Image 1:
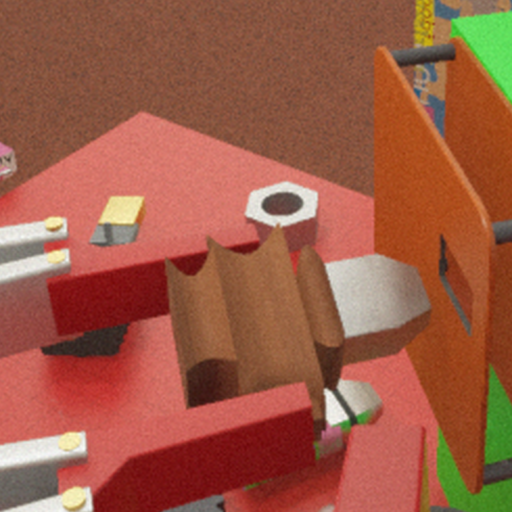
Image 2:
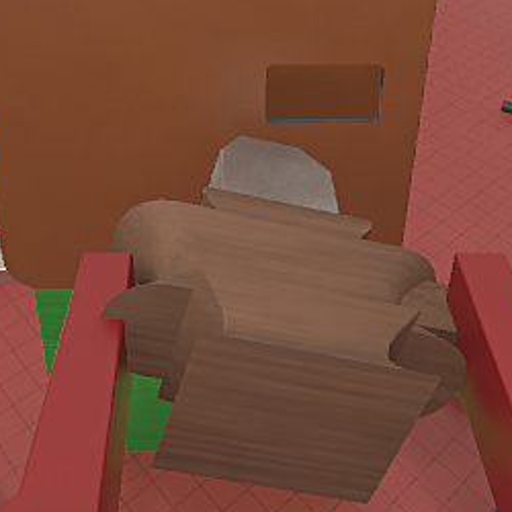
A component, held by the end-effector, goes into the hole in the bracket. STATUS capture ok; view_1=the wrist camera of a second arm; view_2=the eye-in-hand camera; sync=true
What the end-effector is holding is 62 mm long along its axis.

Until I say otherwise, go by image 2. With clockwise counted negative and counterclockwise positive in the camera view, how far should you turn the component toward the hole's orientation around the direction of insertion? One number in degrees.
+15°
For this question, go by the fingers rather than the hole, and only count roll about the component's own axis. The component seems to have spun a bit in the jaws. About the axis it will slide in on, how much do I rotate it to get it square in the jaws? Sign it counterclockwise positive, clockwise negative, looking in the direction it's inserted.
15°
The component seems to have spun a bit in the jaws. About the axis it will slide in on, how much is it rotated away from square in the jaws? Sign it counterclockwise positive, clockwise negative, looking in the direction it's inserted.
-15°
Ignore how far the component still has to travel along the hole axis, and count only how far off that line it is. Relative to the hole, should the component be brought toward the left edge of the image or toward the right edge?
It should be brought toward the right edge.
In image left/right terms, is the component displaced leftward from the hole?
Yes
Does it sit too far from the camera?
Yes.
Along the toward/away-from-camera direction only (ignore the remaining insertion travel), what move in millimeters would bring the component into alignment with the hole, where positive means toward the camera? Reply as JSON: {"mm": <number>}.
{"mm": 10.5}
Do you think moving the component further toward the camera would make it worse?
No
